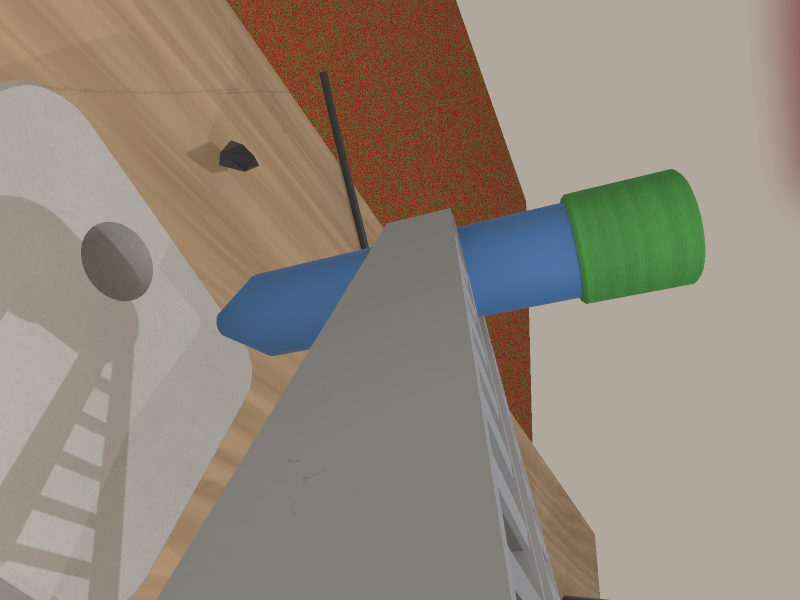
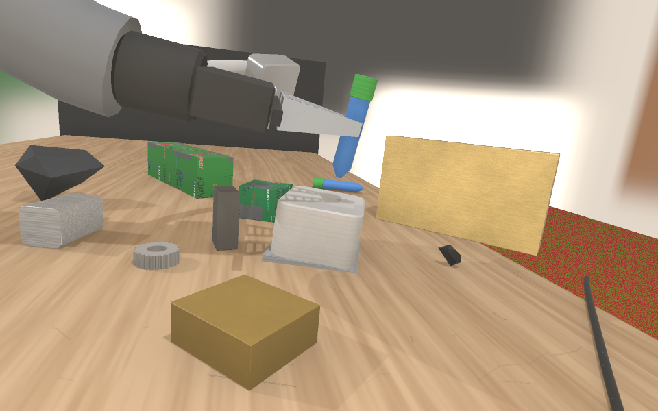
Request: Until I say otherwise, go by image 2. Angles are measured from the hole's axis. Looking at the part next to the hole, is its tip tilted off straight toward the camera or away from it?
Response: Its tip is tilted off away from the camera.

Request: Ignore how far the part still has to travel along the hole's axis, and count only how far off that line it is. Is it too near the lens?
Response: Yes

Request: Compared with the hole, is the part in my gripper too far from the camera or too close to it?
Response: It's too close to the camera.

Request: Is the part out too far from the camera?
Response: No

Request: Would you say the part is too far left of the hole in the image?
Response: Yes

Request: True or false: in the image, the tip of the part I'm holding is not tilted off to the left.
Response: False

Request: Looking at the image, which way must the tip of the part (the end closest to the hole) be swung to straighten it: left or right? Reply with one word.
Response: right
